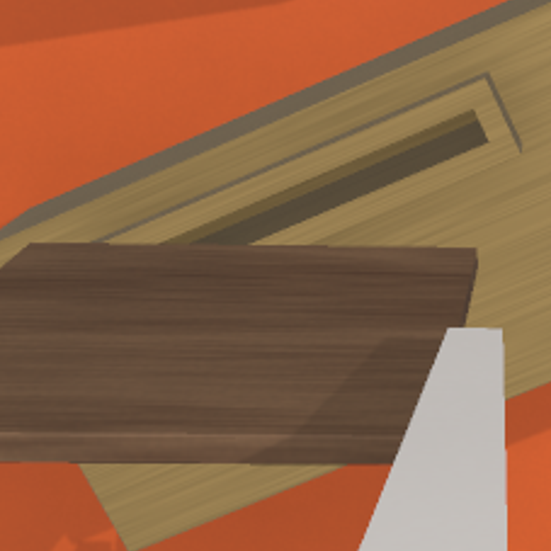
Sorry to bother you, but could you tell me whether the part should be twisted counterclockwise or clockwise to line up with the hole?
Counterclockwise

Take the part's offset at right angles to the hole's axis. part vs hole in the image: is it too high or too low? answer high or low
high

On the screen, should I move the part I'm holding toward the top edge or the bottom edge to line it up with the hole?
bottom

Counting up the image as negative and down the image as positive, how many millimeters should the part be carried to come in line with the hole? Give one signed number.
+1 mm
